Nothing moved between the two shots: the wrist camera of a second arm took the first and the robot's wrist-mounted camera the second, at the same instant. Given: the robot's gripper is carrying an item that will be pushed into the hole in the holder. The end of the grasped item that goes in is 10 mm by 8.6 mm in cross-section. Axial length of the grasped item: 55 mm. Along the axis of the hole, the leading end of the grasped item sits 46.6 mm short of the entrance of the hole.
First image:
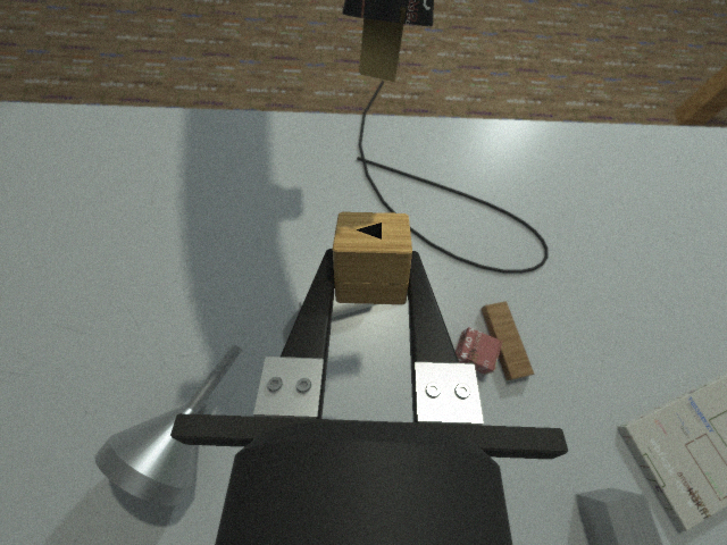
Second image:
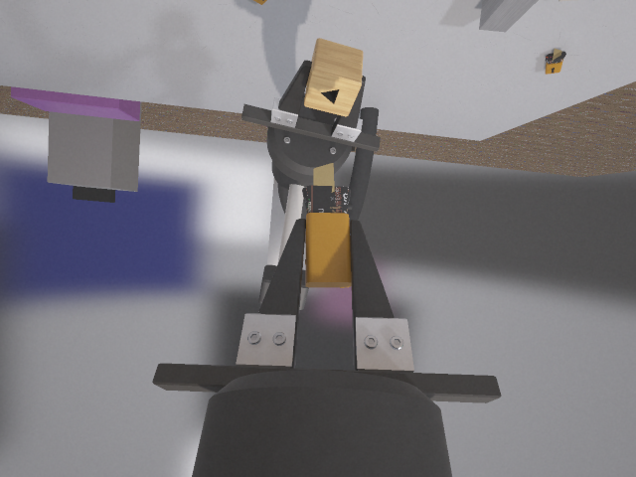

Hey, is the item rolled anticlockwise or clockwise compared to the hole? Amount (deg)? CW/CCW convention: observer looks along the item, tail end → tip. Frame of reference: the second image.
9° anticlockwise

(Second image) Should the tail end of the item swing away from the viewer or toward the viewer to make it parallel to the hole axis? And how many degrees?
0°

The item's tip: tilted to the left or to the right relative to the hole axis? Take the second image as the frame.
Left

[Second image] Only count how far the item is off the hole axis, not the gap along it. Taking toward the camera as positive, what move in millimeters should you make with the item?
-1.4 mm
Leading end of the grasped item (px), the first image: (380, 76)
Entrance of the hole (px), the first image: (372, 230)
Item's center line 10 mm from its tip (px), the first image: (386, 30)
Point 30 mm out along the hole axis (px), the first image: (375, 142)
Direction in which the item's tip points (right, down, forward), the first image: [-0.11, 0.76, 0.64]
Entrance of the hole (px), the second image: (331, 95)
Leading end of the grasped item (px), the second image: (325, 168)
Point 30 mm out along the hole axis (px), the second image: (326, 141)
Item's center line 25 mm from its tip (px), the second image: (327, 217)
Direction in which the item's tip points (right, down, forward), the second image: [-0.01, -0.92, 0.38]
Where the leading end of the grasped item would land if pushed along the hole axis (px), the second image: (333, 93)
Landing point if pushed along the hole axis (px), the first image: (375, 227)
